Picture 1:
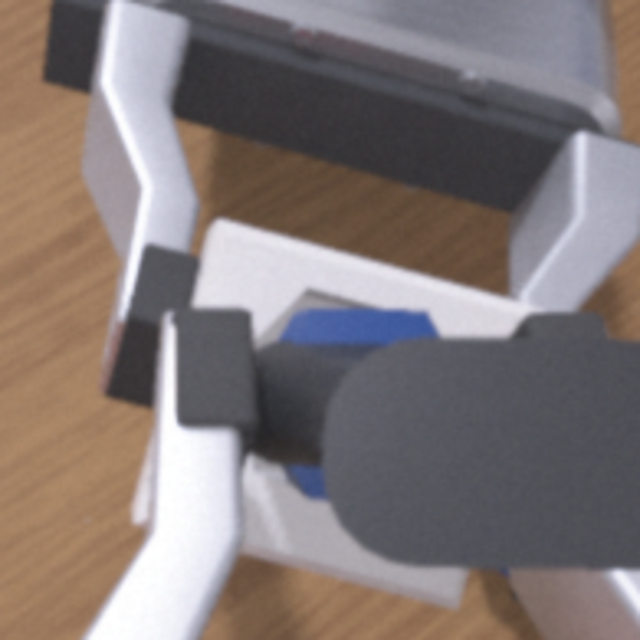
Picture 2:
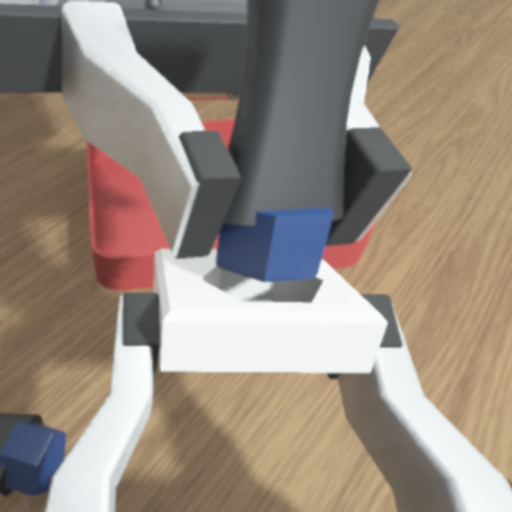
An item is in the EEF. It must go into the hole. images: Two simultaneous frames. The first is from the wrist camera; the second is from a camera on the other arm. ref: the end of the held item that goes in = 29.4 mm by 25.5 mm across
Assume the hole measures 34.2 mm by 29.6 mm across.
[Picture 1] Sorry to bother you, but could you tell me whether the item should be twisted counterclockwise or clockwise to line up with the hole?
Clockwise
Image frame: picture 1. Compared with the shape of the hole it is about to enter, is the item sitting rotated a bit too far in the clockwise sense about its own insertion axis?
No
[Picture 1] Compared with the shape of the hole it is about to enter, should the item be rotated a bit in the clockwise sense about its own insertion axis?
Yes
